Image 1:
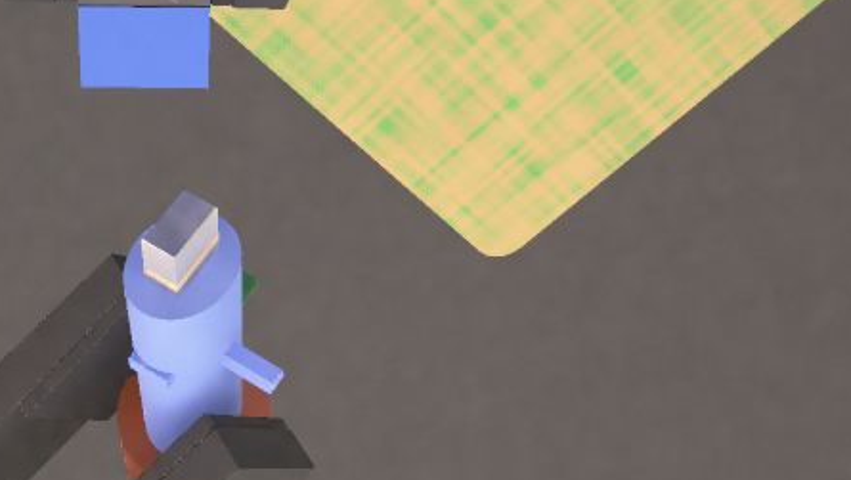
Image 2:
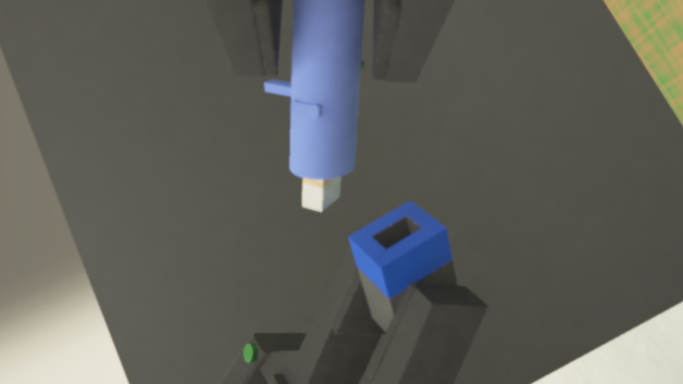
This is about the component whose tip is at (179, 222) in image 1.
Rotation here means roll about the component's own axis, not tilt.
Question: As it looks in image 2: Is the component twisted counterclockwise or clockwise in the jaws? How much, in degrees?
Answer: 27° clockwise

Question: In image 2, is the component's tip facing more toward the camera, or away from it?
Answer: Away

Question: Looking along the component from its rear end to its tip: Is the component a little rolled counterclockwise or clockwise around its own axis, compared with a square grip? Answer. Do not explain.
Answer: Clockwise

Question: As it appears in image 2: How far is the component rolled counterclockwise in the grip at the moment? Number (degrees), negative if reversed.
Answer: -27
